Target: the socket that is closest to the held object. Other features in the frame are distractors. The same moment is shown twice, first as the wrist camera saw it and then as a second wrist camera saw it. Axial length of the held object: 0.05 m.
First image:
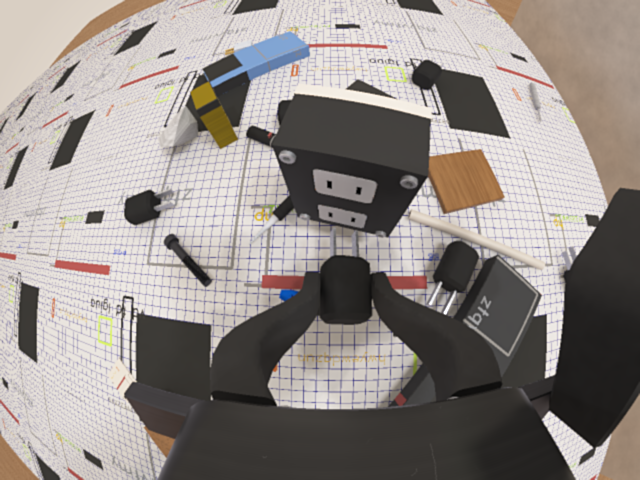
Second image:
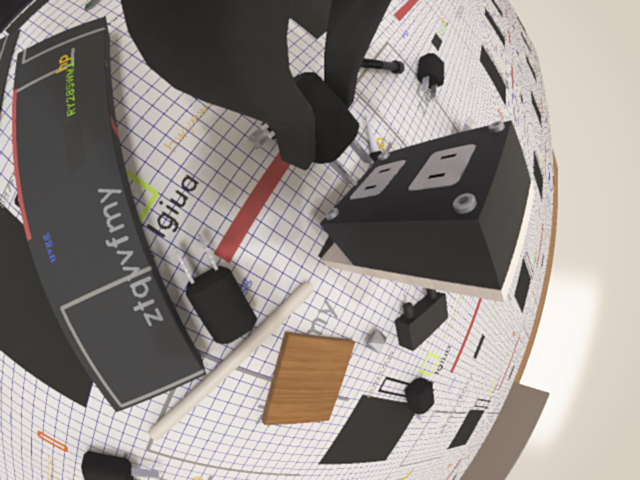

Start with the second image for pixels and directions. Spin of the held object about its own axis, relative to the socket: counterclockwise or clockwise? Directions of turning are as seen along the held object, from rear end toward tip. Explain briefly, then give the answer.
Across its tip, its midline runs from [351, 184] to [370, 161]
Matched to the socket, that would run from [354, 185] to [367, 161]
So it's rolled about 16° clockwise
So: clockwise
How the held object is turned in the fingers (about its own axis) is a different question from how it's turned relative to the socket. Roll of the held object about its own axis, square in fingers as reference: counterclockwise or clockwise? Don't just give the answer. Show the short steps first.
Across its tip, its midline runs from [351, 184] to [370, 161]
Square in the fingers, that would run from [354, 185] to [367, 161]
So it's rolled about 15° clockwise
So: clockwise
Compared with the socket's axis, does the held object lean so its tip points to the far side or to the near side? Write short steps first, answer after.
If it were straight, the held object would be seen about 74° from end-on
It's seen about 57° from end-on
Its rear end leans 74 - 57 = 17° to the near side, so its tip points to the far side
So: far side
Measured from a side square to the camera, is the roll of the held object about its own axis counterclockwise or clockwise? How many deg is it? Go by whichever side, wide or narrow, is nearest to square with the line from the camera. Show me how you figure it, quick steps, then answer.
Across its tip, its midline runs from [351, 184] to [370, 161]
Square to the camera, that would run from [348, 183] to [372, 162]
So it's rolled about 20° counterclockwise
So: counterclockwise, 20 degrees
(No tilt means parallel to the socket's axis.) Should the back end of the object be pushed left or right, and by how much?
Right, 4°
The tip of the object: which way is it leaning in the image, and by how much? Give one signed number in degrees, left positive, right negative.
-4°
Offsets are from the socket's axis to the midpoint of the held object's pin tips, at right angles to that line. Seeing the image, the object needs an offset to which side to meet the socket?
The right
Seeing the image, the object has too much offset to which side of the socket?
The left
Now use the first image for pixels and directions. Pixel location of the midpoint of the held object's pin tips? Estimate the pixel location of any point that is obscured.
[343, 231]
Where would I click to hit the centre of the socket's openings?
[341, 217]
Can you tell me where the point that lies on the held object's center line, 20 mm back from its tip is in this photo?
[344, 265]
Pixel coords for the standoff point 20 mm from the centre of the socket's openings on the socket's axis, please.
[333, 252]
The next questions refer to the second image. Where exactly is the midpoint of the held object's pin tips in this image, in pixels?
[360, 173]
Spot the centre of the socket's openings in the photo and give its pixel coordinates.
[377, 178]
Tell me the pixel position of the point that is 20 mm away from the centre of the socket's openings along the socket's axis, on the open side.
[352, 142]
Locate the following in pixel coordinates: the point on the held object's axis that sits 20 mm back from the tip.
[333, 142]
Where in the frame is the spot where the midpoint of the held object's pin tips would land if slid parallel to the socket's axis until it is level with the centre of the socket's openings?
[368, 183]
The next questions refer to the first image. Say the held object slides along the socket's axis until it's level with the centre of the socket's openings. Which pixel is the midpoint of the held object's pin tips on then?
[346, 221]
